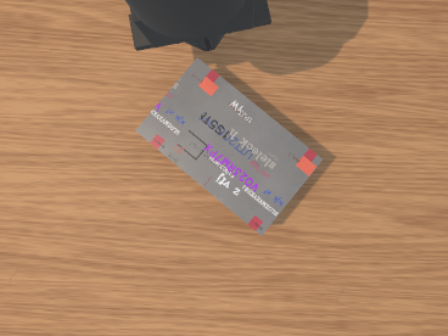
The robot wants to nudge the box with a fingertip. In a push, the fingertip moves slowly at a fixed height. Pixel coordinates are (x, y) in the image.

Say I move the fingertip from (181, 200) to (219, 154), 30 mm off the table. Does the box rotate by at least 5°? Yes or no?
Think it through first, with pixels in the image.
In the image, it goes mostly up.
The center of mass is at (230, 146).
The push's line passes through the center of mass.
Pushing up, through the center of mass, slides it with almost no turn.
Answer: No
